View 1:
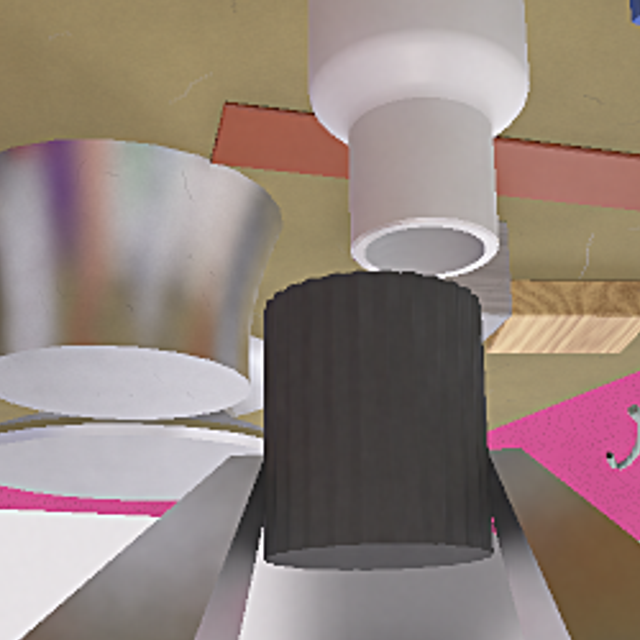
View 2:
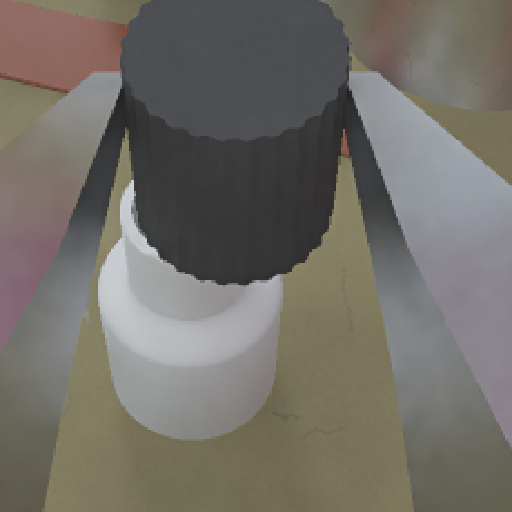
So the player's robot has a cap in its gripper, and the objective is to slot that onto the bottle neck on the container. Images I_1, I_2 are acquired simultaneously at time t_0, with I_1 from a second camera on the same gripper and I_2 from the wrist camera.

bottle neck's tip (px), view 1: [424, 252]
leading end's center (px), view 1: [372, 311]
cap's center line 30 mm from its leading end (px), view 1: [378, 545]
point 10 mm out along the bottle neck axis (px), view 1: [427, 321]
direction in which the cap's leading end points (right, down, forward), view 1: [-0.03, -0.97, 0.23]
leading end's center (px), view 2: [234, 201]
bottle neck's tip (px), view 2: [186, 207]
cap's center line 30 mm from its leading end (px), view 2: [235, 59]
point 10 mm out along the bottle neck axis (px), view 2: [184, 168]
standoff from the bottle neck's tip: 1.07 cm
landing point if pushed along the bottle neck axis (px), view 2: [234, 242]
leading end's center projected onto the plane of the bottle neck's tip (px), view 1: [370, 234]

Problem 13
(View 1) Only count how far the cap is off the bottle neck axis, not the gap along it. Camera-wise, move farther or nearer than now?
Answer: Farther

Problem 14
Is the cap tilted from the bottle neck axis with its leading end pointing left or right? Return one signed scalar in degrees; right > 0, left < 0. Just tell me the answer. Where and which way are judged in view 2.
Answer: 0.0
